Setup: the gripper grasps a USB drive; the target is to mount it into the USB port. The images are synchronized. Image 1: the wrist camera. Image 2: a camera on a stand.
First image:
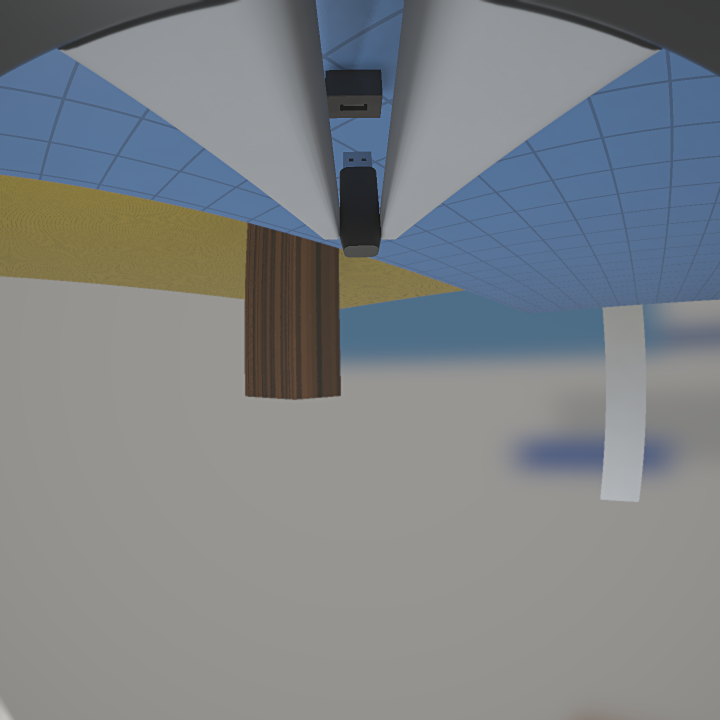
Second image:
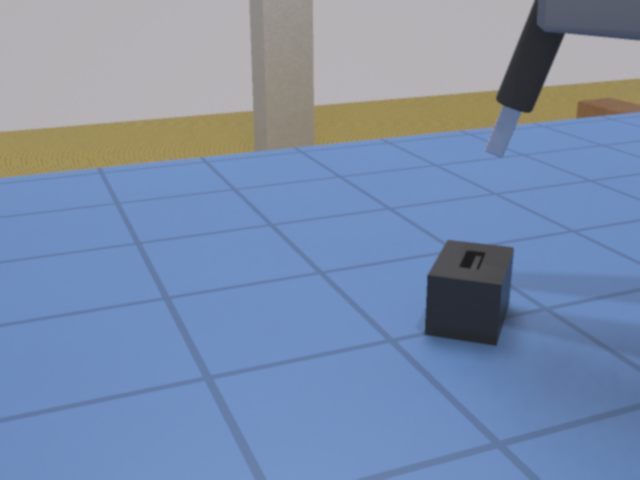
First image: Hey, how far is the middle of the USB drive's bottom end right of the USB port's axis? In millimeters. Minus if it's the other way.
+1.1

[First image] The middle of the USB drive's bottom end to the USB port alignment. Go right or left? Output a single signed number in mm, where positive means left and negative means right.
+1.1

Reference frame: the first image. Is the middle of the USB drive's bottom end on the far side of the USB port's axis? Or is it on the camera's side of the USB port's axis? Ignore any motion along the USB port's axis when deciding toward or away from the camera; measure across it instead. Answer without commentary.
camera's side

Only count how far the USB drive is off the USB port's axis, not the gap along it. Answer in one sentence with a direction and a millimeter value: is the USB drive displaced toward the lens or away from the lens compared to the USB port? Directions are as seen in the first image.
It is displaced 4.0 mm toward the lens.

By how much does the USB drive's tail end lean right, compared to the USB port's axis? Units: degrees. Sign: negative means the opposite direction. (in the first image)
+1

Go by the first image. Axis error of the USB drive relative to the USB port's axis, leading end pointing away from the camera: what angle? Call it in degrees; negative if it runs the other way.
+17

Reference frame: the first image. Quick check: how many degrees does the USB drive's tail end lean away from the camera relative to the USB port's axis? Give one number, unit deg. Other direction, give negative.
-17
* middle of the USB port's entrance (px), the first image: (353, 107)
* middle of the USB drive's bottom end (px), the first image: (357, 155)
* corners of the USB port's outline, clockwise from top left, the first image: (339, 104), (367, 104), (367, 110), (340, 110)
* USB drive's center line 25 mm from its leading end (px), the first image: (358, 196)
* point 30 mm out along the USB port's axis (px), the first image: (354, 159)
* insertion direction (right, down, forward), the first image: [-0.02, -1.00, 0.03]
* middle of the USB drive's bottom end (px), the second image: (496, 148)
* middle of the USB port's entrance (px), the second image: (472, 259)
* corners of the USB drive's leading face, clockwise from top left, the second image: (490, 139), (507, 146), (502, 158), (484, 151)
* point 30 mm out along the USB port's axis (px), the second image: (480, 146)
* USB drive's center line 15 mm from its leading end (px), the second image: (519, 90)
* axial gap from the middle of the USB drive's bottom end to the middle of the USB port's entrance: 30.1 mm
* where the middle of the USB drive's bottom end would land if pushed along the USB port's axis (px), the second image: (487, 262)
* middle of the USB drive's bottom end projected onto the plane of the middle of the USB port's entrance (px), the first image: (356, 102)

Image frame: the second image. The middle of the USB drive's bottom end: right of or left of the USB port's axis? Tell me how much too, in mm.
3.9 mm right
